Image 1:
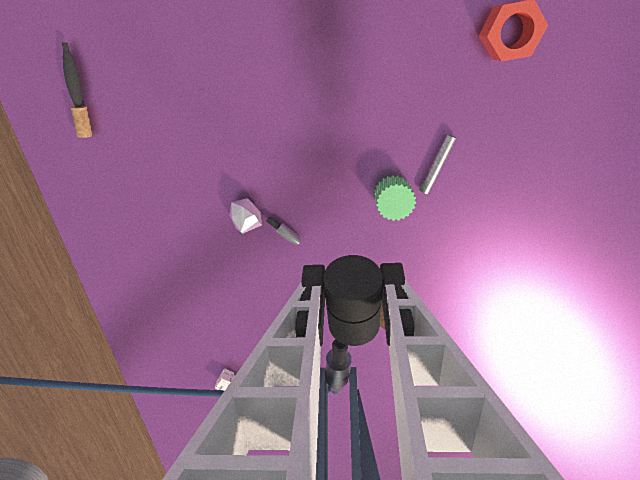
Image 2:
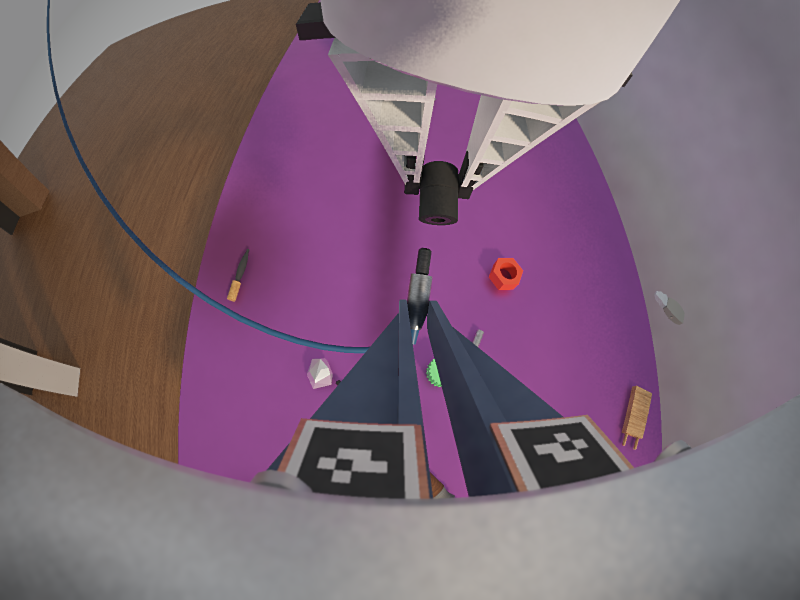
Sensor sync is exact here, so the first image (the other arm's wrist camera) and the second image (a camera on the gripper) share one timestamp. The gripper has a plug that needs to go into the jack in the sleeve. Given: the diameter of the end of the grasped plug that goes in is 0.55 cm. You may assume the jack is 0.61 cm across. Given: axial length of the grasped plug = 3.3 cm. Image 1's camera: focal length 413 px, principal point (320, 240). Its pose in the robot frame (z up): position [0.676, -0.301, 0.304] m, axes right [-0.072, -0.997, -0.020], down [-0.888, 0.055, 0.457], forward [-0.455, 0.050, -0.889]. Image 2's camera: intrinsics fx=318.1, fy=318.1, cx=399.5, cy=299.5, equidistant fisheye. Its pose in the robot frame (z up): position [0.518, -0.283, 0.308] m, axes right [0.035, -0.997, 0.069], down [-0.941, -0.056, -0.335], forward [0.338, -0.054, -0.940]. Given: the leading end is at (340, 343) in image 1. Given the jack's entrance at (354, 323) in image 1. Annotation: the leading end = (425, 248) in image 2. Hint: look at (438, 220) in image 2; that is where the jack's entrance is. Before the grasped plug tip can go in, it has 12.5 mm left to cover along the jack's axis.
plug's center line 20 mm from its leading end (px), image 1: (337, 369)
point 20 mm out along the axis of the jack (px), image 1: (354, 354)
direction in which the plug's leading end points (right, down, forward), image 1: [0.01, -0.68, -0.74]
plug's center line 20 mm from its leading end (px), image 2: (418, 297)
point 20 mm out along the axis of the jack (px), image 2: (436, 267)
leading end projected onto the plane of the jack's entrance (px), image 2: (426, 219)
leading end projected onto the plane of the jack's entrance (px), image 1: (338, 323)
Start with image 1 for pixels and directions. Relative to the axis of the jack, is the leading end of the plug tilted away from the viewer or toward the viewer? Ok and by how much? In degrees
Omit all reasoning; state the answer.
2° toward
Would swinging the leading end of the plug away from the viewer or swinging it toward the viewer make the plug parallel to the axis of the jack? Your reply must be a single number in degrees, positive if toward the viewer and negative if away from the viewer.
-2
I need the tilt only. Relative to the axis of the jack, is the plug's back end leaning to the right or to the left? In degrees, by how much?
5° left
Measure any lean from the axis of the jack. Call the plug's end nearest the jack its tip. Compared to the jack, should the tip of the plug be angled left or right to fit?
Left.
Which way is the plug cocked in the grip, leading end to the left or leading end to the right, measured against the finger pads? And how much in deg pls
6° right
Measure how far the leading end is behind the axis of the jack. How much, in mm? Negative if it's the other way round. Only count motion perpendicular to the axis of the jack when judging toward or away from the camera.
0.2
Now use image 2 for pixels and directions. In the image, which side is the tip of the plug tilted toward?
Right
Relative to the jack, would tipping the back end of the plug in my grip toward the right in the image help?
Yes
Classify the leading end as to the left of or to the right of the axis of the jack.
left
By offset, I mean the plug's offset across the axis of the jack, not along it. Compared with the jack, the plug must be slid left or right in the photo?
Right
